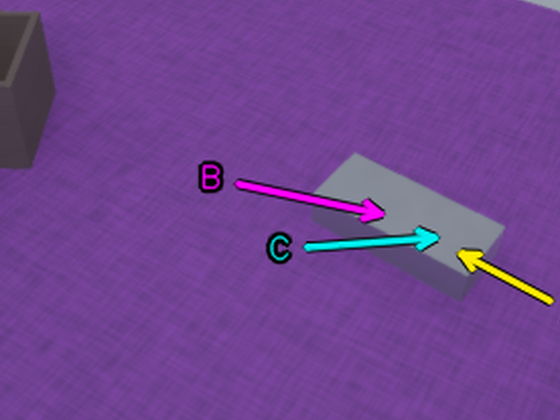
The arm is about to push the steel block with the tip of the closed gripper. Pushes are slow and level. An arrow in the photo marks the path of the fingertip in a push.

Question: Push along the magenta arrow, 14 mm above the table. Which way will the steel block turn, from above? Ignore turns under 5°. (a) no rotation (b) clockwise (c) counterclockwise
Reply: a
